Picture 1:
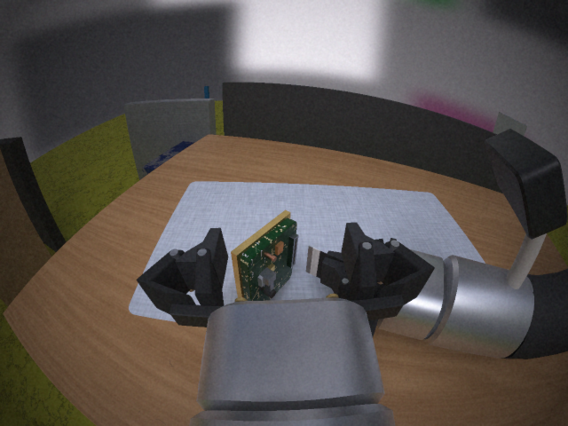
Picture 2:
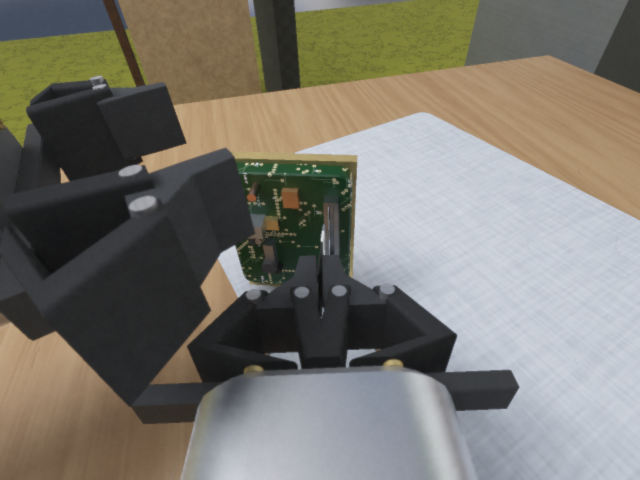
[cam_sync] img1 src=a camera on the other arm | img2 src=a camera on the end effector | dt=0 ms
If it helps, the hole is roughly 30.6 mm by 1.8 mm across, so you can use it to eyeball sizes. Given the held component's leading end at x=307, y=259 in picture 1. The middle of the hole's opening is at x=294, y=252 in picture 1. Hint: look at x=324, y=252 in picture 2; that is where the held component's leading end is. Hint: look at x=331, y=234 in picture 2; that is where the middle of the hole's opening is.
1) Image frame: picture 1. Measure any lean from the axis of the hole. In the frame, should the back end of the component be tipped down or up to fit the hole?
down

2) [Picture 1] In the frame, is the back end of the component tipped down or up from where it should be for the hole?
up
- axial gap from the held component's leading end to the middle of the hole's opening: 13 mm
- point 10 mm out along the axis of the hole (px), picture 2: x=329, y=250
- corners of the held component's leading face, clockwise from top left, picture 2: x=323, y=225, x=325, y=225, x=326, y=275, x=324, y=275
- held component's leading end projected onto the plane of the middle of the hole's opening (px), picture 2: x=327, y=231

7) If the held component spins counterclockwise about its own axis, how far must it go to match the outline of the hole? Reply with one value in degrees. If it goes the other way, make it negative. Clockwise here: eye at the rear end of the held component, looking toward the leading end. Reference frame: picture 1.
0
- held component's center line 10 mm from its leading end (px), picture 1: x=318, y=264
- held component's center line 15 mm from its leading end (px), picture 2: x=321, y=278

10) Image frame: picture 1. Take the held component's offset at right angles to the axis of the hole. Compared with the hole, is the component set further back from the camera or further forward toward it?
Further forward

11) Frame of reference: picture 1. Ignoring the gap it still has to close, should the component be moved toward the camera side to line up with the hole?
No
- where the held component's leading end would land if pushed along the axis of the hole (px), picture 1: x=293, y=252
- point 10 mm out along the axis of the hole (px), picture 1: x=304, y=257

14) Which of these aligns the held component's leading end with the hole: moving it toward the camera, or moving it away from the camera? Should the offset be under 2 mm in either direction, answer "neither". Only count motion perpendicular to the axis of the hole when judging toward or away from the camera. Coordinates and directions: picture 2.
neither

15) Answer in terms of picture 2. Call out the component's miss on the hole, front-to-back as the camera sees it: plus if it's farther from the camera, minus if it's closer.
-2 mm

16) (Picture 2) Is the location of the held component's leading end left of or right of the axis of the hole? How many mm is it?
2 mm left

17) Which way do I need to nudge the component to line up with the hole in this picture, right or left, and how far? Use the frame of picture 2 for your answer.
Right, 2 mm
